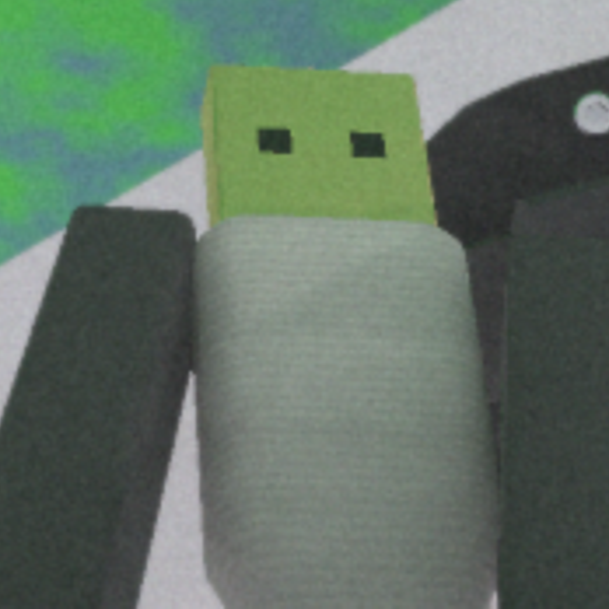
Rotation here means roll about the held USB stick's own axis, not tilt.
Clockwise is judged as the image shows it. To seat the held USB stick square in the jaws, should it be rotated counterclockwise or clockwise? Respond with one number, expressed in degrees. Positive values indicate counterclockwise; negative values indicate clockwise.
+10
